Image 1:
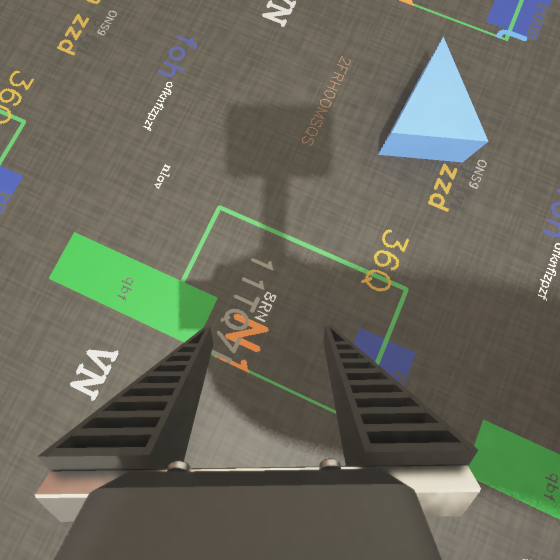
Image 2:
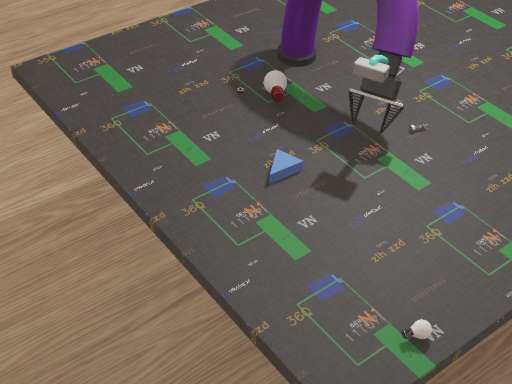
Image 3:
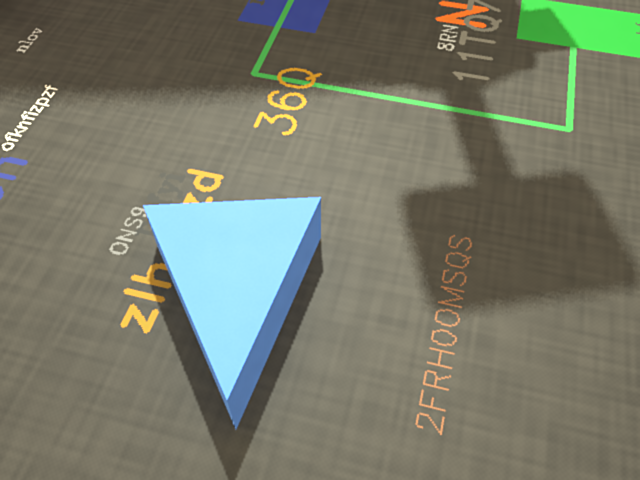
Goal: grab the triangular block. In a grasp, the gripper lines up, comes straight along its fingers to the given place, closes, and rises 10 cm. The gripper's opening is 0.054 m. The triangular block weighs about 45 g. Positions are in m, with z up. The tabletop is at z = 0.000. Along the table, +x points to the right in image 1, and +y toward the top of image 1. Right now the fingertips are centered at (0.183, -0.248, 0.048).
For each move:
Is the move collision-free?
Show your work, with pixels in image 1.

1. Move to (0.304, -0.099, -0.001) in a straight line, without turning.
Path of the gripper's tip: (267, 334) to (436, 121)
Height above the table: 0.048 m to -0.001 m
After 0.151 m, a finger hits the triangular block at (455, 148).
Answer: No
